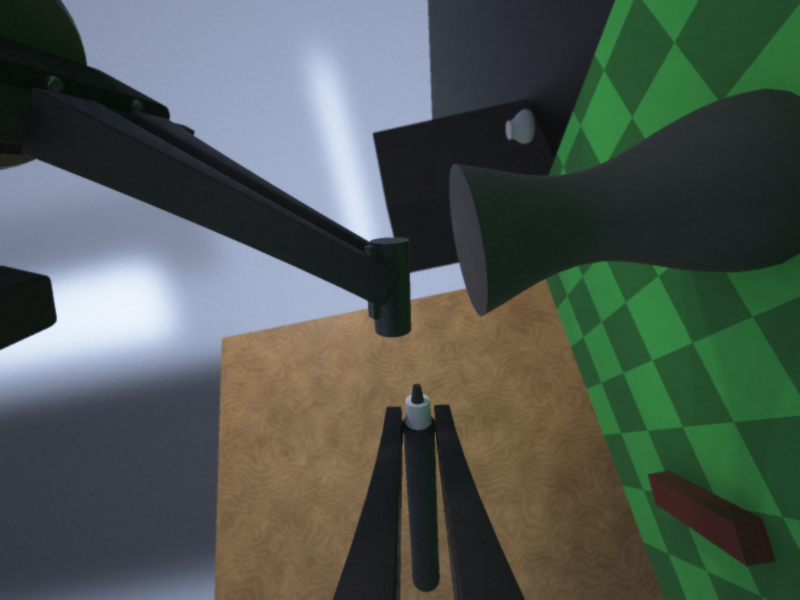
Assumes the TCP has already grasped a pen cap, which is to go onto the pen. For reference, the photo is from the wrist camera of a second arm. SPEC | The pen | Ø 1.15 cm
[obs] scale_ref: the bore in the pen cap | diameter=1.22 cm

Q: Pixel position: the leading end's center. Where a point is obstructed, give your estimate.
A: (393, 330)
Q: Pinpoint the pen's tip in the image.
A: (416, 386)
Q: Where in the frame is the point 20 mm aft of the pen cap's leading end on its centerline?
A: (391, 282)
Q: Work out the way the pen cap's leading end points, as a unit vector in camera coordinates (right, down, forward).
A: [0.03, 0.95, 0.32]
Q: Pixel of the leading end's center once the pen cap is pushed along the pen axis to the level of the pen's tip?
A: (396, 382)
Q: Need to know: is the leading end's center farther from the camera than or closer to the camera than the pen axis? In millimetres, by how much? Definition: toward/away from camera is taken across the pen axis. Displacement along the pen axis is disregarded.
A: 3.7 mm farther
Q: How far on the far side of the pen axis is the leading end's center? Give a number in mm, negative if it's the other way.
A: +3.7
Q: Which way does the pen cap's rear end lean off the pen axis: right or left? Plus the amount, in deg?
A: 1.4° right
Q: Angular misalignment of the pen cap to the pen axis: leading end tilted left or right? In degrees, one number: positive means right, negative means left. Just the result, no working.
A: -1.4
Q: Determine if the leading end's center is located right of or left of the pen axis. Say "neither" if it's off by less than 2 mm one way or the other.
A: Left
